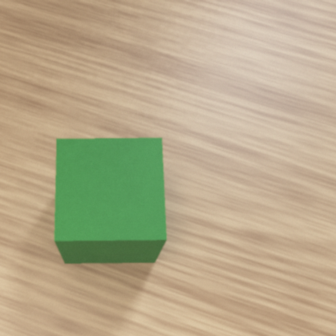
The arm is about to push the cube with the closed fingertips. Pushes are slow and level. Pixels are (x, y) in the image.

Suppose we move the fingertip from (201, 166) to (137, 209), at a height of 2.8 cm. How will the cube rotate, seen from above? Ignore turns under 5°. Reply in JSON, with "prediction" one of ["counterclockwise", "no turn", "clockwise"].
{"prediction": "clockwise"}
